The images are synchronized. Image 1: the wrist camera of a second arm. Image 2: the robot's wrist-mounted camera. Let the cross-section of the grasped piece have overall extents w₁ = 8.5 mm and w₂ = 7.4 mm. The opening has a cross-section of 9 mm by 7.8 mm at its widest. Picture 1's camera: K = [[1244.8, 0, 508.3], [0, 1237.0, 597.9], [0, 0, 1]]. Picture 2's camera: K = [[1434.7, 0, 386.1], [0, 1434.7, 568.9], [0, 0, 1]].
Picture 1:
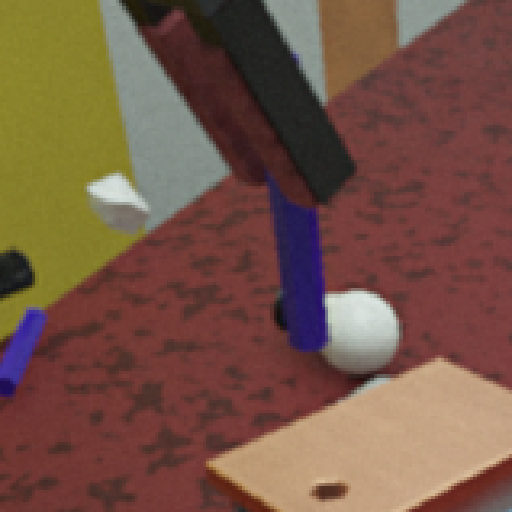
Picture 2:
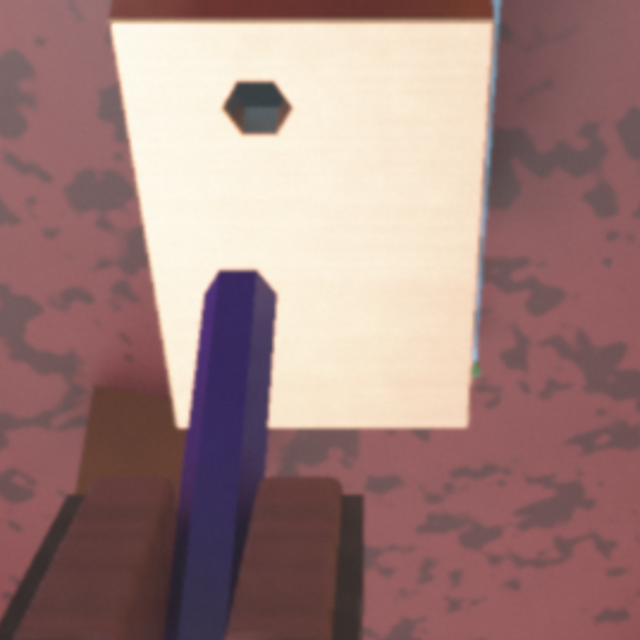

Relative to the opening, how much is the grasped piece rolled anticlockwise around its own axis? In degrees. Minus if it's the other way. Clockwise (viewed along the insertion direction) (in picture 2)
0
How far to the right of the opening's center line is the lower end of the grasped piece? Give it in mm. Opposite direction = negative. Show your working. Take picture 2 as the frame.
Tip at (240, 293), opening at (257, 108)
Gap along the axis ≈ 35.6 mm
Pushed straight in, it lands at (257, 107)
Its miss has a component of 0.4 px to the right
Scale that way ≈ 7.85 px/mm
Offset = 0.4 / 7.85 = 0.1 mm
Answer: 0.1
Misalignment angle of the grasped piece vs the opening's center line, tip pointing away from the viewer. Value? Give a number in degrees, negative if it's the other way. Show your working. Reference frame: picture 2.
If it were straight, the grasped piece would be seen about 42° from end-on
It's seen about 42° from end-on
Its tail end leans 42 - 42 = 0°
Answer: 0
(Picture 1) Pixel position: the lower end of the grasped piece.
(310, 342)
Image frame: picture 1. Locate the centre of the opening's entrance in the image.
(329, 490)
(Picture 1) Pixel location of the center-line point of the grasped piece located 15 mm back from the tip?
(301, 272)
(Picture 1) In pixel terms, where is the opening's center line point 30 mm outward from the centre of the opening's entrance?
(314, 367)
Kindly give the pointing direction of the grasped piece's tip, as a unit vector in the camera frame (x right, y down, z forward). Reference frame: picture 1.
[0.01, 0.79, 0.61]
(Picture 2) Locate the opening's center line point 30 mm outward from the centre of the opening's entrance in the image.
(243, 262)
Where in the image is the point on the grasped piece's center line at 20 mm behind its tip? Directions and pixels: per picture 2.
(228, 422)
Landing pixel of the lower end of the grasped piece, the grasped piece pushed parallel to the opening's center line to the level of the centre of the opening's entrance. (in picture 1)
(328, 490)
